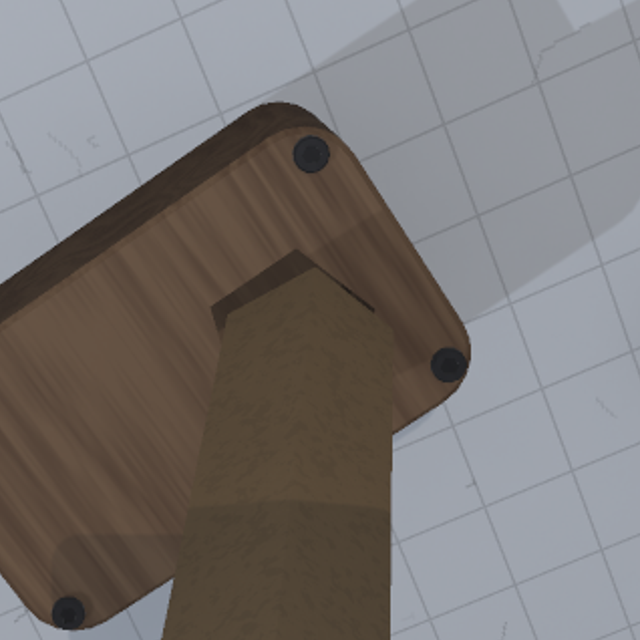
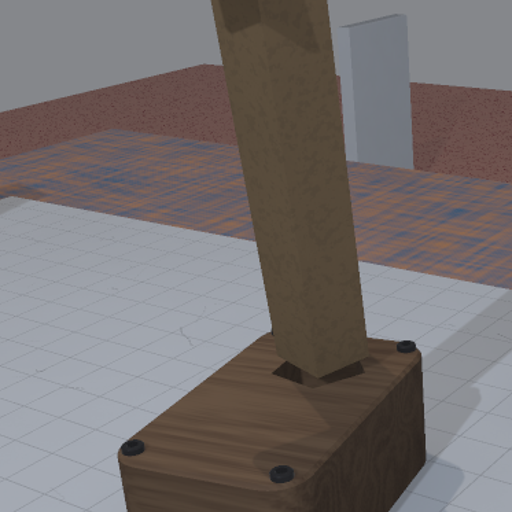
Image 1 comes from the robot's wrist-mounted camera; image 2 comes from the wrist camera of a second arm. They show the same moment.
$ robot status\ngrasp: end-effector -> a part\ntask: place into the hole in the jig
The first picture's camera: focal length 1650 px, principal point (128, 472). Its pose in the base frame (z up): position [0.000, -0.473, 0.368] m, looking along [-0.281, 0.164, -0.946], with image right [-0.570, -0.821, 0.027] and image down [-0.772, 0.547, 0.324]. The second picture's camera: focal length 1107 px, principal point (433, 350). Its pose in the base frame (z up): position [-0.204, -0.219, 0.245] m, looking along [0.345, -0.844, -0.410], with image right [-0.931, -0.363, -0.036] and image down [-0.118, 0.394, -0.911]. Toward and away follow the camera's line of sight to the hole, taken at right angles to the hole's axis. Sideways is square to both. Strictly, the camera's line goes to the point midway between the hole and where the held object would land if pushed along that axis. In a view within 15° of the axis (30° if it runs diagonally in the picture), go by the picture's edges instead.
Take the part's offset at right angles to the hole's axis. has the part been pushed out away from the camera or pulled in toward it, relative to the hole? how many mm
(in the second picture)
pushed out away from the camera, 0.8 mm

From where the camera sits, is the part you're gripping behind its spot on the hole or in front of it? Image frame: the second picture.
Behind
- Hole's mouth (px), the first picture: (291, 334)
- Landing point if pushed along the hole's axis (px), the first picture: (304, 334)
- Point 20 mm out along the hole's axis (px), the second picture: (314, 299)
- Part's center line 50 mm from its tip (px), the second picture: (302, 193)

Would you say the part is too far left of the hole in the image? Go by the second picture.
No
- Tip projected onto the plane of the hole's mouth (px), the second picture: (327, 364)
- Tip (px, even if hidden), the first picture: (308, 342)
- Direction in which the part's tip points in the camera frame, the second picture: [0.05, 0.77, 0.64]
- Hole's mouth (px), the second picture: (320, 366)
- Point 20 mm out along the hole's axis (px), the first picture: (308, 367)

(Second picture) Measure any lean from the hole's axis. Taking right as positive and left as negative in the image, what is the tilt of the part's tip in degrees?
3°

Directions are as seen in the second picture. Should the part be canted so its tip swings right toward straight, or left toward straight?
Left
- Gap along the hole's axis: 4.6 mm

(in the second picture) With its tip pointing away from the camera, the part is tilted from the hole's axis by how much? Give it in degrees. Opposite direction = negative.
+15

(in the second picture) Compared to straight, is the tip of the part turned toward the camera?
No
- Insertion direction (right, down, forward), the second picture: [0.04, 0.91, 0.41]
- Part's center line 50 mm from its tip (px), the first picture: (289, 516)
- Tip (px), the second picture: (325, 349)

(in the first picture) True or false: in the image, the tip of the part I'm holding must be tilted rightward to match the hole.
False

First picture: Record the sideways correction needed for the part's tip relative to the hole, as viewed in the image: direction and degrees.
Left, 14°

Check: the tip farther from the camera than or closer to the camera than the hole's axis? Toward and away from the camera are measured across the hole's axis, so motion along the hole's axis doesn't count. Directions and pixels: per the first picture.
Farther

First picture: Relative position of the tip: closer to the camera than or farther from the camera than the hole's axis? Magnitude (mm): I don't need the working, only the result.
Farther, 1.0 mm
